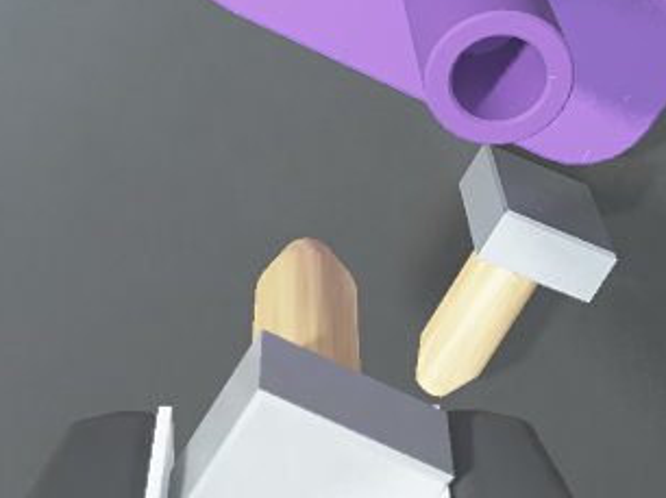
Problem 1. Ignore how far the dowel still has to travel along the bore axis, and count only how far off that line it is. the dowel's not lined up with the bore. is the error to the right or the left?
to the left

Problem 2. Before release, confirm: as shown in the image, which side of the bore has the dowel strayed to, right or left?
Left

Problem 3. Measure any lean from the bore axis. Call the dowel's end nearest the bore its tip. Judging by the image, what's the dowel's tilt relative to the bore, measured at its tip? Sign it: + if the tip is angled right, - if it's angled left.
3°

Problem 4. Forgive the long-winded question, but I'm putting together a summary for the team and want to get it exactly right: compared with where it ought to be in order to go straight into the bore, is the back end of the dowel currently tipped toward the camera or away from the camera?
Toward

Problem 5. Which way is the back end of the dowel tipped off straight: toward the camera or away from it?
The back end is tipped toward the camera.

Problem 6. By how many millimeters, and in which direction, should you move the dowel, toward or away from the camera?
9 mm toward the camera

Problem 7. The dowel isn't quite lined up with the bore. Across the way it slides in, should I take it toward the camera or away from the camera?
toward

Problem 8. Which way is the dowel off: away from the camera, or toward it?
away
